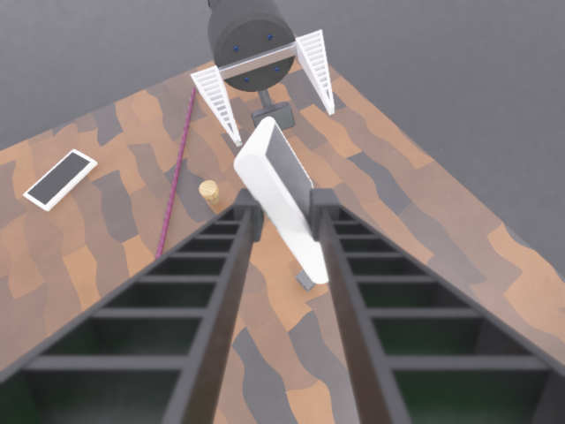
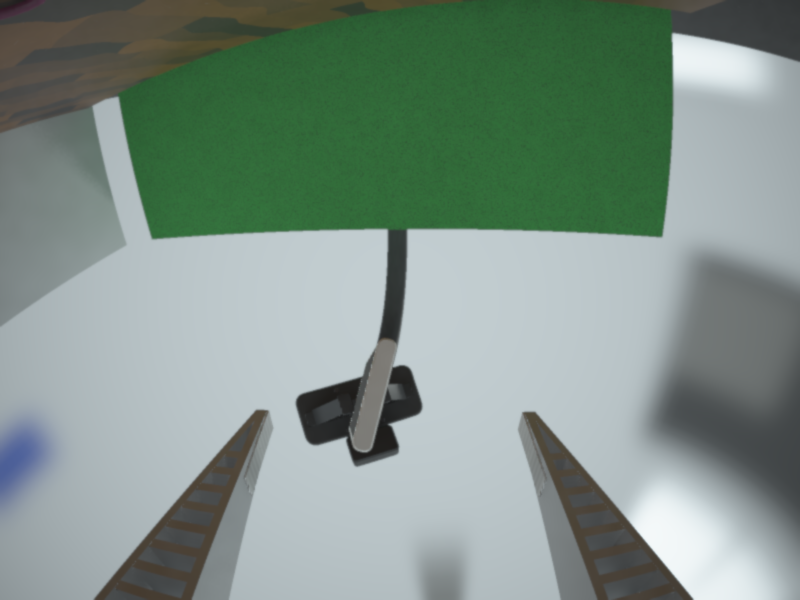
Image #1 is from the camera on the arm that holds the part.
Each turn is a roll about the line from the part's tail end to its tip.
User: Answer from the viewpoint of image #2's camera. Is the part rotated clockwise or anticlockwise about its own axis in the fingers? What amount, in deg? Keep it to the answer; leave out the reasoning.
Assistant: Clockwise, 31°

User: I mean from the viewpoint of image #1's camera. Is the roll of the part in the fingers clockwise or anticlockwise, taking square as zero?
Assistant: Anticlockwise

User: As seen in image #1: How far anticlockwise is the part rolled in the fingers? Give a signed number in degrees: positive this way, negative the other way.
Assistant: 31

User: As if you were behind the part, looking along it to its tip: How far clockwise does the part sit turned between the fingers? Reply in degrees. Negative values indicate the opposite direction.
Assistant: -31
